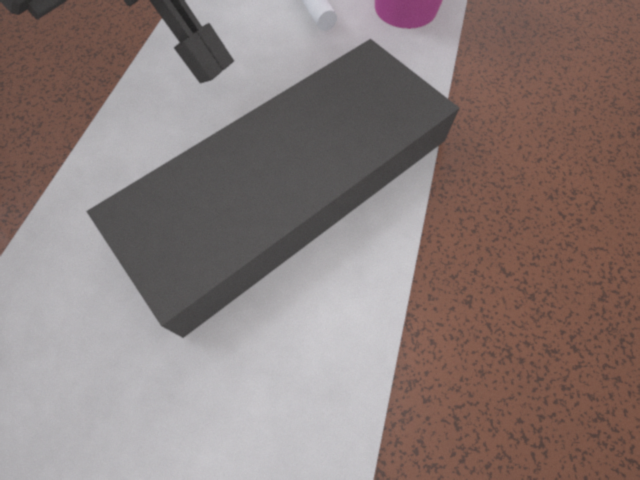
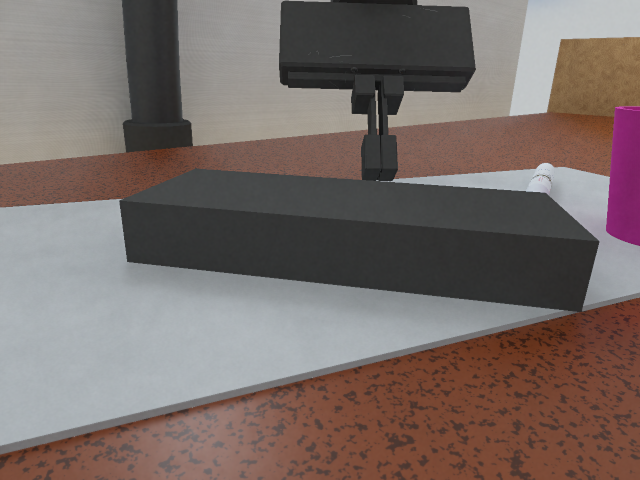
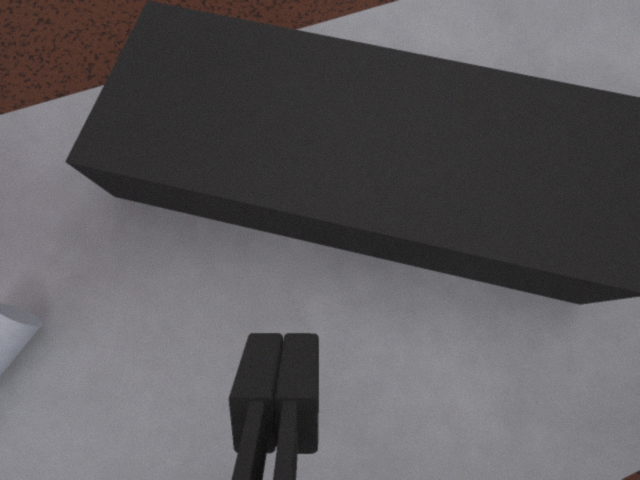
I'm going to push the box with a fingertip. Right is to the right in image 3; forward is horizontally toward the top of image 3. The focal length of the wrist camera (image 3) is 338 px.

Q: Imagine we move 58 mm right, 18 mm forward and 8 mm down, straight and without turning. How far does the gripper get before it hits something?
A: All the way

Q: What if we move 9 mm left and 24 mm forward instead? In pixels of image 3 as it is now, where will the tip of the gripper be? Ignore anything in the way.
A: (260, 283)

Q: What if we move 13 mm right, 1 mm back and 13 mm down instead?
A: (324, 359)

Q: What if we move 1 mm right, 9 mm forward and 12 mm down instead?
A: (290, 330)
